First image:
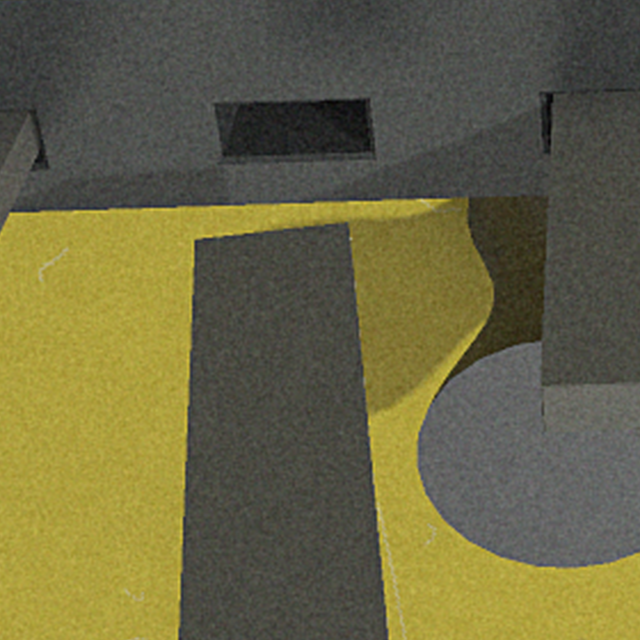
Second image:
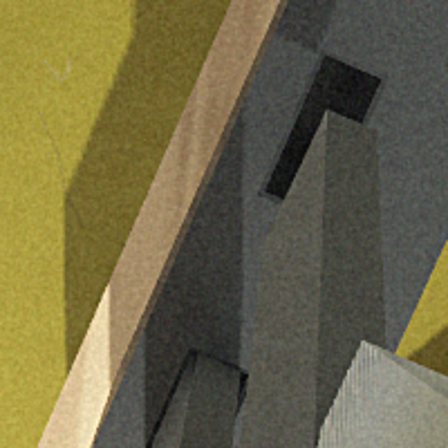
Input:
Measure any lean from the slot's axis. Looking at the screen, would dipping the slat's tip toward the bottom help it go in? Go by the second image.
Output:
Yes

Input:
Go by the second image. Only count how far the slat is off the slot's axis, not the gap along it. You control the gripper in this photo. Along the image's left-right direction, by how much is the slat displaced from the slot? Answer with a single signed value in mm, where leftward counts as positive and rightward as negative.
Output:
+1 mm

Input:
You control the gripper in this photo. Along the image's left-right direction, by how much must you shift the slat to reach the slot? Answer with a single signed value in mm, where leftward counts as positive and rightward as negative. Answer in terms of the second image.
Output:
-1 mm

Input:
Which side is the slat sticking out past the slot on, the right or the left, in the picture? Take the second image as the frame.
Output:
left

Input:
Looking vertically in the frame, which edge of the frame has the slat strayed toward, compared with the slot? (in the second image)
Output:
The bottom edge

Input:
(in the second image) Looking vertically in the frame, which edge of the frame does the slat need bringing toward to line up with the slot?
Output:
The top edge

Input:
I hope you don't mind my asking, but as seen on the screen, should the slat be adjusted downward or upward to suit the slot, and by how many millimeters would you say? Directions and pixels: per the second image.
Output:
Upward, 1 mm
